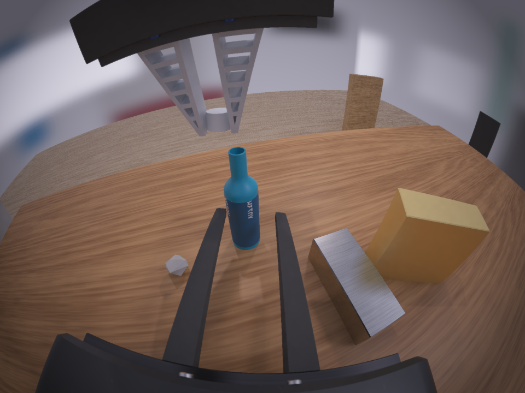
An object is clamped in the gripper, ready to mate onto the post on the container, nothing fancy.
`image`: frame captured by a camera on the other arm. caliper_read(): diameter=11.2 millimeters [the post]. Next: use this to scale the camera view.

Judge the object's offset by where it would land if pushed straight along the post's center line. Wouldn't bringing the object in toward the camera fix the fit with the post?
Yes

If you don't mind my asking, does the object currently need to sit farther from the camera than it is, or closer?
closer

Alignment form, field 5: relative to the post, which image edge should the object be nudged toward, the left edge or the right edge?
Right edge

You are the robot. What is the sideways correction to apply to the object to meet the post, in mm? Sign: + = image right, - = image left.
+9.2 mm
